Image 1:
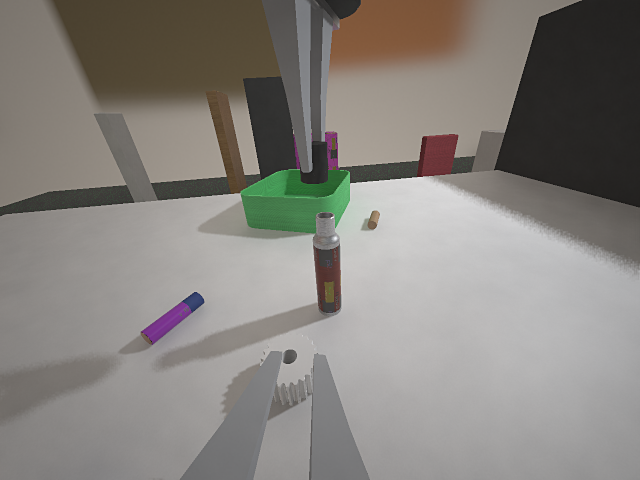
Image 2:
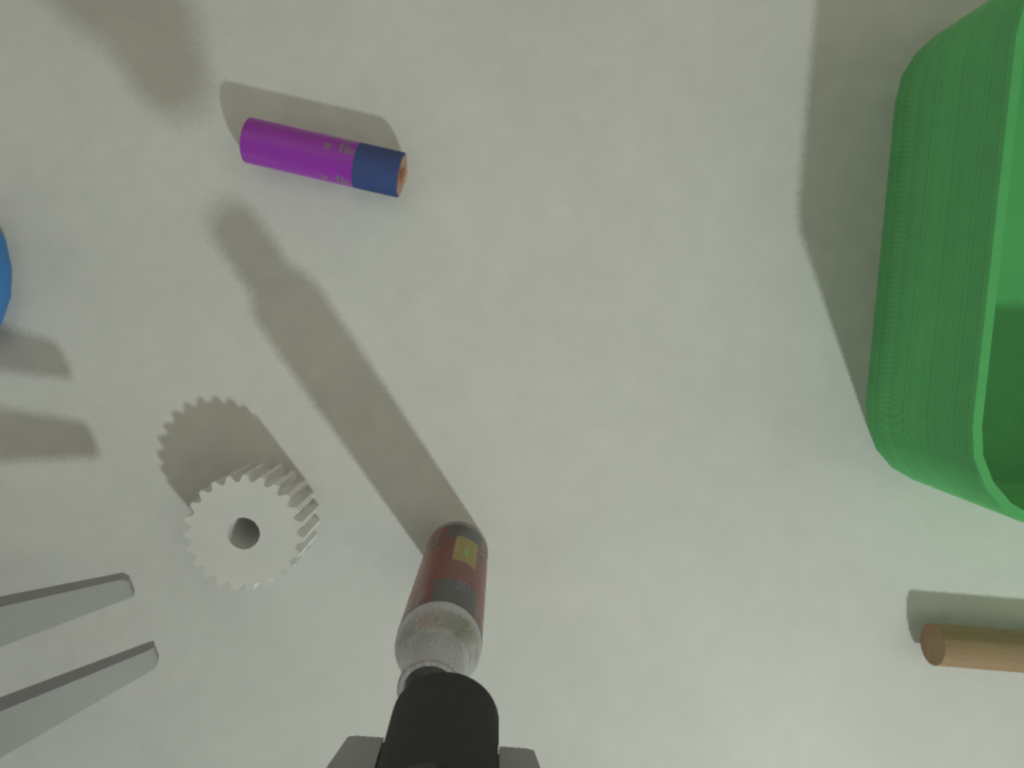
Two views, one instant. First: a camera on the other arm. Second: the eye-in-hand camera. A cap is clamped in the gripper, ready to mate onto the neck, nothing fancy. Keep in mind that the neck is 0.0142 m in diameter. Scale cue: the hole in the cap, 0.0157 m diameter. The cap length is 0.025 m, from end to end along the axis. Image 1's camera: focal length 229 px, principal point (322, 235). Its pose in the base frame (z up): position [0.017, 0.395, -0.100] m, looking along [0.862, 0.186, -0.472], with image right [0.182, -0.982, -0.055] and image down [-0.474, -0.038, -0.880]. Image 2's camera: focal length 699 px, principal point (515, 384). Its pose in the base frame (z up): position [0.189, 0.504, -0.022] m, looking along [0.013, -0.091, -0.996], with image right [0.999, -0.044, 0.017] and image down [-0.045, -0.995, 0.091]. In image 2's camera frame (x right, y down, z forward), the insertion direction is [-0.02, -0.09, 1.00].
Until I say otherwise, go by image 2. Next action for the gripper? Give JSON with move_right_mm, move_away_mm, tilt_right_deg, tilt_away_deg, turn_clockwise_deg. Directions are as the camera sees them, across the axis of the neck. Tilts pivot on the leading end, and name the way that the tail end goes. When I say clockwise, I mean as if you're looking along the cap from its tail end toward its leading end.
{"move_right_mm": -4.1, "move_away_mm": 8.6, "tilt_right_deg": 0, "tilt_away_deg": -2, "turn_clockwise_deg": 0}
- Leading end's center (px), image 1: (314, 180)
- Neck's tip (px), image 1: (324, 215)
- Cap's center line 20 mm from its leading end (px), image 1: (313, 150)
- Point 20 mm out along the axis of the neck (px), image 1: (323, 188)
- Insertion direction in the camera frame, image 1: [0.05, 0.88, 0.47]
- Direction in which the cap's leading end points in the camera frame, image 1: [0.02, 0.88, 0.48]
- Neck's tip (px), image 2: (429, 691)
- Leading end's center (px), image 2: (445, 721)
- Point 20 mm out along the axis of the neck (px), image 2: (418, 747)
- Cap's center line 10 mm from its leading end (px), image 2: (440, 757)
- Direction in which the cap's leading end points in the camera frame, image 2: [-0.01, -0.12, 0.99]
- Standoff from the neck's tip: 24 mm
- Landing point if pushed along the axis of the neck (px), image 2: (454, 656)
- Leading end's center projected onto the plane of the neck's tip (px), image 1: (316, 212)
